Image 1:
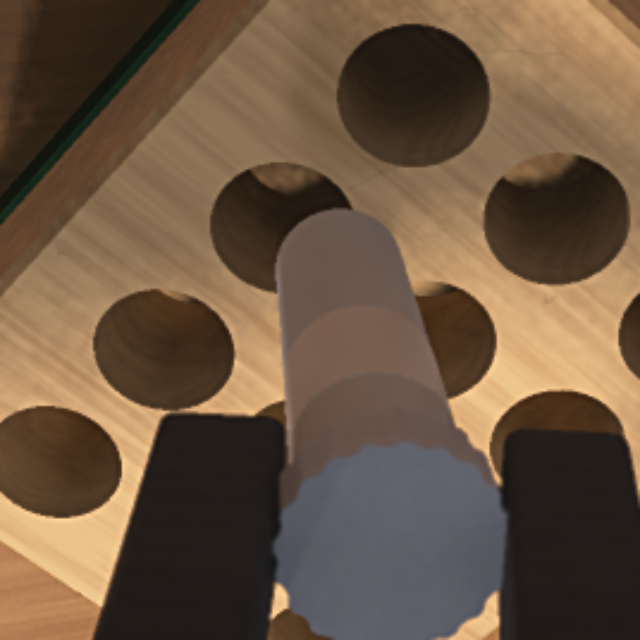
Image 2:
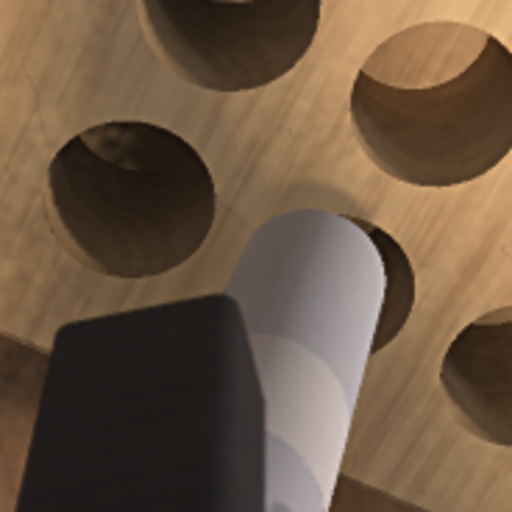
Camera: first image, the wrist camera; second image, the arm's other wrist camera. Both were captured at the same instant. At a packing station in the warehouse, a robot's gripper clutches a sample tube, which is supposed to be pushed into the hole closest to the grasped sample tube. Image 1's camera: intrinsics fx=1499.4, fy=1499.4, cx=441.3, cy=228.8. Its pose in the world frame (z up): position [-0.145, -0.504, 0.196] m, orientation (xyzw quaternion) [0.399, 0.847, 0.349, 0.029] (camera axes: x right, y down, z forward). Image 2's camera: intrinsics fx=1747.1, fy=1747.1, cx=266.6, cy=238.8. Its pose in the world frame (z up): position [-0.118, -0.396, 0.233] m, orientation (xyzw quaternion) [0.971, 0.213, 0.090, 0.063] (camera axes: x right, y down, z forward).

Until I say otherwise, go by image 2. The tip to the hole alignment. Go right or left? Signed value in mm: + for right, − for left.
1.7
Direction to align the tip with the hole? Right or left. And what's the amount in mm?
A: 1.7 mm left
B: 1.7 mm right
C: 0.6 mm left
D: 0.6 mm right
B
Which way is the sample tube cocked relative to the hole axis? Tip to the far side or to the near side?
far side
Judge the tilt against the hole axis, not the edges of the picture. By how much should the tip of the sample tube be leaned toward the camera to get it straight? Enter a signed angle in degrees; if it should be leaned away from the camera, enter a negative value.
6°
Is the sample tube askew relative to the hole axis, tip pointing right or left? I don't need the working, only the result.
right
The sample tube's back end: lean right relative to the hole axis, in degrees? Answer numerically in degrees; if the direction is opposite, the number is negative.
-9
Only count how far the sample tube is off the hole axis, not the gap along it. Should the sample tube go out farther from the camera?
Yes
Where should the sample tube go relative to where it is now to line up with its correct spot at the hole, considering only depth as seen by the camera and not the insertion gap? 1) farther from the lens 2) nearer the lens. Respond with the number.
1
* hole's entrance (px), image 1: (283, 229)
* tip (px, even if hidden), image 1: (339, 266)
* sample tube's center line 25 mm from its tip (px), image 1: (355, 351)
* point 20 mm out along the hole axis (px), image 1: (266, 311)
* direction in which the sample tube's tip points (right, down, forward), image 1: [-0.13, -0.32, 0.94]
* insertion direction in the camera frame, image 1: [0.00, -0.45, 0.89]
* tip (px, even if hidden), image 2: (312, 275)
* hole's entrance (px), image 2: (330, 291)
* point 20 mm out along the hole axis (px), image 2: (339, 388)
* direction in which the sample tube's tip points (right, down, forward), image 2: [0.16, -0.35, 0.92]
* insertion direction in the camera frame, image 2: [-0.01, -0.44, 0.90]
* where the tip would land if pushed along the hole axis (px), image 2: (309, 231)
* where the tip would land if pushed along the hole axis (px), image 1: (344, 227)
